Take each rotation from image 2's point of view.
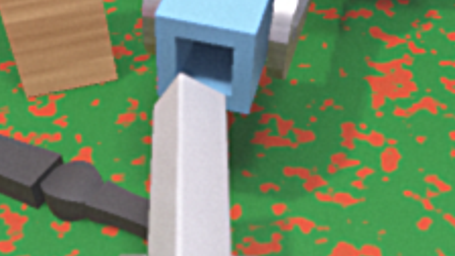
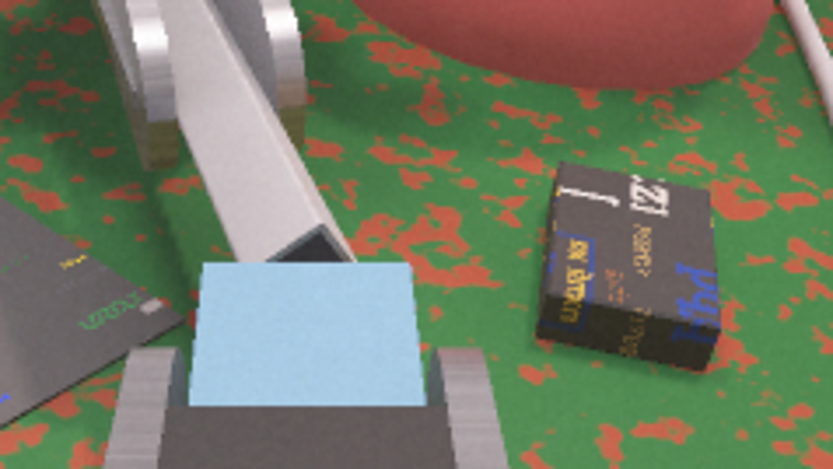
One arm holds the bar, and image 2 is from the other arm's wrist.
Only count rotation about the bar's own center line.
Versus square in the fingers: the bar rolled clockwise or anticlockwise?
Anticlockwise

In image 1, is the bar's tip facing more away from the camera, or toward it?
Away
